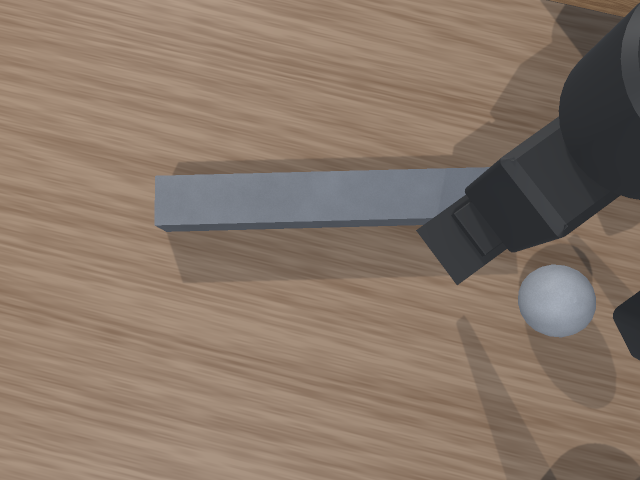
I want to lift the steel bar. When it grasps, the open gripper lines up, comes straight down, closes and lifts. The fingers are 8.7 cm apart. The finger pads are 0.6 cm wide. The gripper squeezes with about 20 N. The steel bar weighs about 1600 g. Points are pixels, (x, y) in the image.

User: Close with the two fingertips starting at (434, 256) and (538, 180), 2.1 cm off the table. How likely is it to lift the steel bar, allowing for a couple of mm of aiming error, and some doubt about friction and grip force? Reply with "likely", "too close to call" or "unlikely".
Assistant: unlikely
